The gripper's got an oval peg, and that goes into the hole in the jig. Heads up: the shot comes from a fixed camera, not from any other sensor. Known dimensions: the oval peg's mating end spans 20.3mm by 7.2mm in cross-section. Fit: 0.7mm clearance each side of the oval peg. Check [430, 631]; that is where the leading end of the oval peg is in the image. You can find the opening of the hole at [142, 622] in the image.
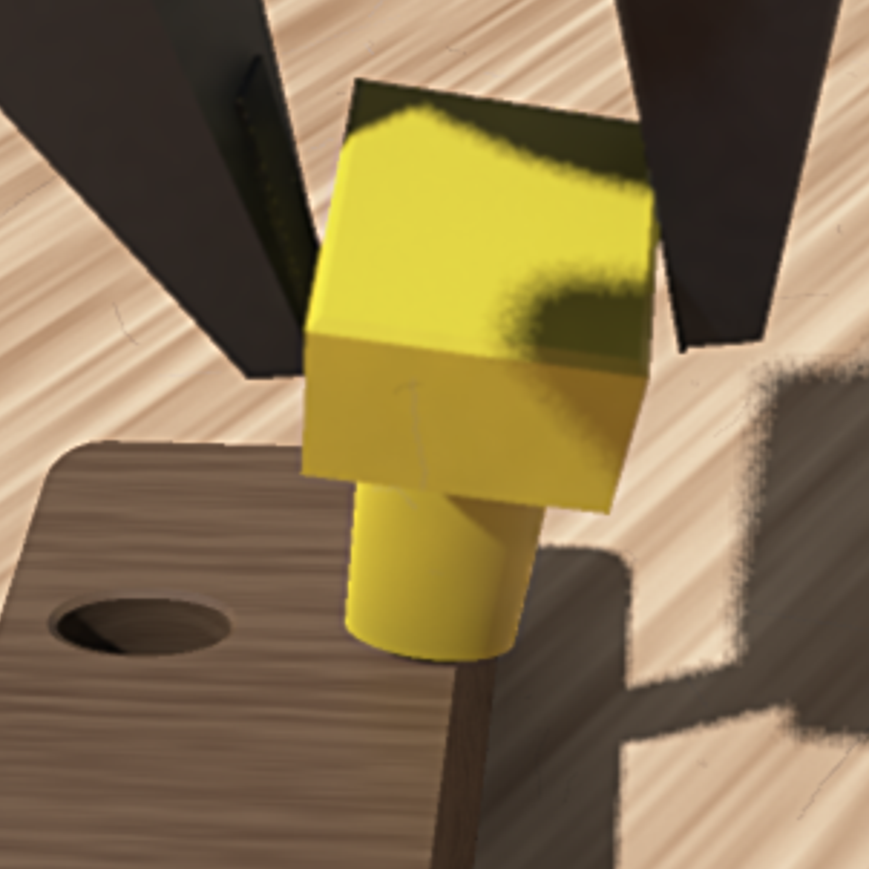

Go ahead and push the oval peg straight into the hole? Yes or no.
No. Tilt the oval peg's top 7° to the left and 11° away from the viewer, pivoting on its tip. Move the oval peg 32.7 mm to the left and 14.8 mm away from the viewer. Then guide it straight in.

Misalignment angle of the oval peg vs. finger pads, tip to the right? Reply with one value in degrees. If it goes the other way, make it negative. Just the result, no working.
-18

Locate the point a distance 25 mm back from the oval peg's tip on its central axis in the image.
[447, 529]

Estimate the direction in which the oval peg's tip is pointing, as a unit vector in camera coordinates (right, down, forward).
[-0.17, 0.56, 0.81]

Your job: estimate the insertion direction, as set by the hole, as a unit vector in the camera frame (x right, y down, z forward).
[0.00, 0.68, 0.73]

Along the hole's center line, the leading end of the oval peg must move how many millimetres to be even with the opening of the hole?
3.0 mm

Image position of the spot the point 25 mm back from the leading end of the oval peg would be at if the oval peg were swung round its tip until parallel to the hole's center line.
[410, 500]

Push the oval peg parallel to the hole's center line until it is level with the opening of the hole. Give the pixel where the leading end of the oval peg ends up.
[432, 646]

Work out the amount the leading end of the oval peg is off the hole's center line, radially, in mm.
36.0
